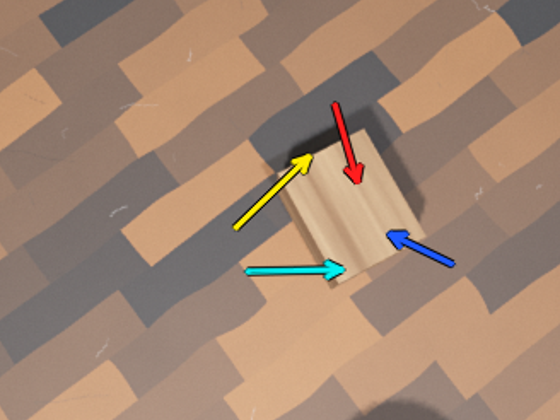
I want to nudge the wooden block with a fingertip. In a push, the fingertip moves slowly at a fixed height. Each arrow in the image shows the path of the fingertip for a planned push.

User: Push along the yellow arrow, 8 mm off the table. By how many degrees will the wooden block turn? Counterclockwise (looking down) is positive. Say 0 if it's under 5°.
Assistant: -54
